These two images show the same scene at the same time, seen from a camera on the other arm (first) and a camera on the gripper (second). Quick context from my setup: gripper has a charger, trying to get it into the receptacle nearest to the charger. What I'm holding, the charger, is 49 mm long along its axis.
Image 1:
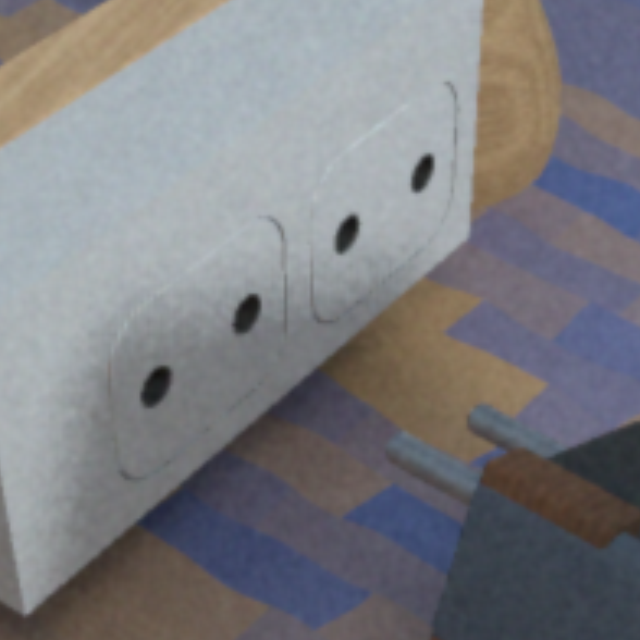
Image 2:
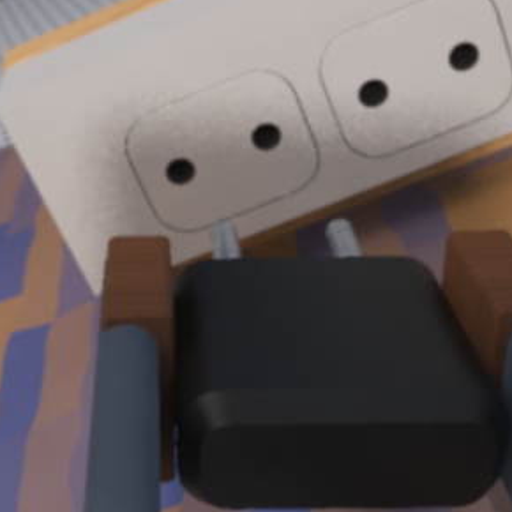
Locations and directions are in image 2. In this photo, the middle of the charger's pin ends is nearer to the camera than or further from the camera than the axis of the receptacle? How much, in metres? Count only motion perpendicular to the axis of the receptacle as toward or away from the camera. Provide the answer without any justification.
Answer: nearer, 0.001 m
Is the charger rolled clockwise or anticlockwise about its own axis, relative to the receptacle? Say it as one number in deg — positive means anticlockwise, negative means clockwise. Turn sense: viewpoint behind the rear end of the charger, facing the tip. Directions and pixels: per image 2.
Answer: -22
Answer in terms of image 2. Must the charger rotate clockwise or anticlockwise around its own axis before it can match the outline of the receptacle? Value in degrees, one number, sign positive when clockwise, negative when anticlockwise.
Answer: -22
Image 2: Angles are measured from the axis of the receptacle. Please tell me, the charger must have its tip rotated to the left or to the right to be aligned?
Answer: To the left.
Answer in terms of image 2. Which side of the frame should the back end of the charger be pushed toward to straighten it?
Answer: Right
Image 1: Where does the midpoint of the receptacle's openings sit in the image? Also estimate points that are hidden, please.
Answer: [202, 349]
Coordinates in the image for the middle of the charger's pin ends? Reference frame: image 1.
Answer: [435, 429]
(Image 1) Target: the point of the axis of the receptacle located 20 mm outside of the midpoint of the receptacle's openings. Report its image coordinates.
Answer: [320, 410]
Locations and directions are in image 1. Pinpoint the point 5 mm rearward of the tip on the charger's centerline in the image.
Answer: [465, 446]
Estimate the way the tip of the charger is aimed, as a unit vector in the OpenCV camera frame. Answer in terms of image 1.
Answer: [-0.80, -0.47, 0.38]
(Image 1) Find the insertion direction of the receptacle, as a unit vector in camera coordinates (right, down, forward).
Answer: [-0.83, -0.44, 0.35]
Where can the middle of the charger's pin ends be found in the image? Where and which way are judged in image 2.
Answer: [280, 230]
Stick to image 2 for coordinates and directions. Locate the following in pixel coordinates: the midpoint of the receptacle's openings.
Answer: [223, 154]
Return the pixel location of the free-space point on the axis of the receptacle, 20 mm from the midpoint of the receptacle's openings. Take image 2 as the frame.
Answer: [237, 202]
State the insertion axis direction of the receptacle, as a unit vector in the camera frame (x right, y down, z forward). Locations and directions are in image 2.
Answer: [-0.03, -0.34, 0.94]
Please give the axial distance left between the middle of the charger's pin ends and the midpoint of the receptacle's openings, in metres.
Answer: 0.034 m
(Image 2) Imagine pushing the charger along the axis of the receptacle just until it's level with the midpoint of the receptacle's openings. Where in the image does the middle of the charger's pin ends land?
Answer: [248, 142]
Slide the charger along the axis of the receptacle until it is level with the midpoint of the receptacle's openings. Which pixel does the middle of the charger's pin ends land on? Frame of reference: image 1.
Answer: [229, 326]
